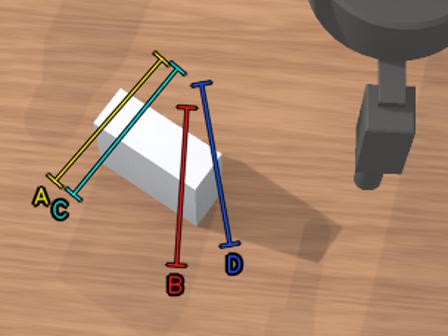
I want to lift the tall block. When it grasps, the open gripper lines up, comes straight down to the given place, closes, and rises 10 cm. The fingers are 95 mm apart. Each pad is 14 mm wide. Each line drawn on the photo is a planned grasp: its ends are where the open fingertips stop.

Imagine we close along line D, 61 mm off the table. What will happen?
It slips out as the fingers close.
